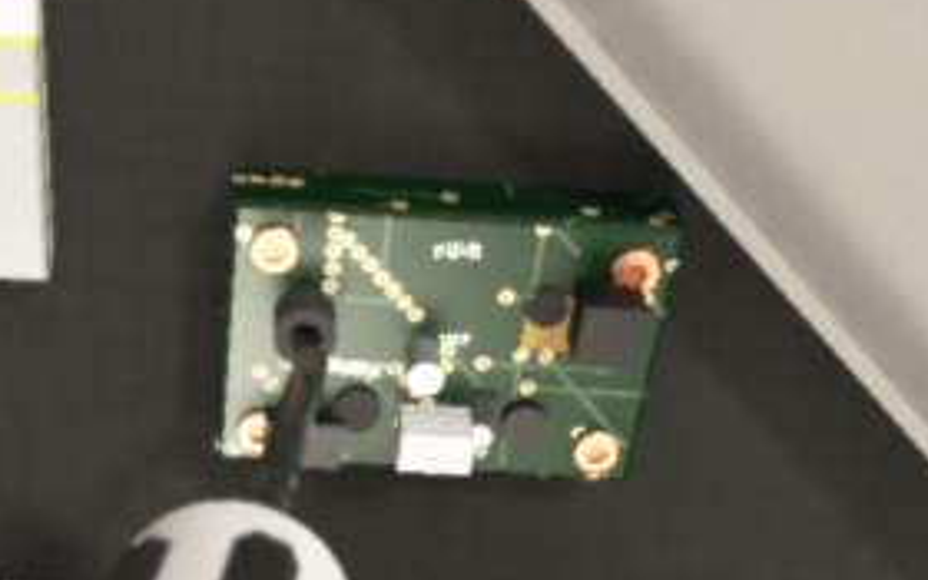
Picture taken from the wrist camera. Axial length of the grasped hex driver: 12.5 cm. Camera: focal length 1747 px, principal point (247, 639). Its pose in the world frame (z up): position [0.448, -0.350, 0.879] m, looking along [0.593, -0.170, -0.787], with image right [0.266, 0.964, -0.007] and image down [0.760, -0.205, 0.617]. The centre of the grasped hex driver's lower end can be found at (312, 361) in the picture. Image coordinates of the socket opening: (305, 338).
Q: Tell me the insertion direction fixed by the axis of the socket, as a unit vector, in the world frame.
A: [0.00, 0.00, -1.00]
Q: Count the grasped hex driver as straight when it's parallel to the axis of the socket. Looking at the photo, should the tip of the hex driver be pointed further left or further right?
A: It should be pointed further left.
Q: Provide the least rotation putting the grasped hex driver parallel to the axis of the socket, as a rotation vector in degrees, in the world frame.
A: [-4, 13, 0]
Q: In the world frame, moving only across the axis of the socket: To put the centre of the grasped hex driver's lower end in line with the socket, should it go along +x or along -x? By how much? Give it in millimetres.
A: +x, 2.4 mm
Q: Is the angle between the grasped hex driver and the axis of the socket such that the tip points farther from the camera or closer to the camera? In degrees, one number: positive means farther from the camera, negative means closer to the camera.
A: 12
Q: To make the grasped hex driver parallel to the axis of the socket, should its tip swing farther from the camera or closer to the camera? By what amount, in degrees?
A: closer, 12°
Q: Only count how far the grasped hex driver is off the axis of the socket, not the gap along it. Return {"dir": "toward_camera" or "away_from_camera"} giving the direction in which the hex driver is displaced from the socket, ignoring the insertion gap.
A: {"dir": "toward_camera"}
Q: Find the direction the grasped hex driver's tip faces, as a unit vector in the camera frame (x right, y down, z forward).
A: [0.13, -0.44, 0.89]
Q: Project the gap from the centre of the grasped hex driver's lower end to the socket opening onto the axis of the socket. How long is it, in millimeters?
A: 10.6 mm
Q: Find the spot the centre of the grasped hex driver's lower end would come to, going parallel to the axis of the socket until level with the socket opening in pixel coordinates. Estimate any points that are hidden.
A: (310, 319)
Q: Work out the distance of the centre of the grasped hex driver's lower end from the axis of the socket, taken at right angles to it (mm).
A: 2.7 mm
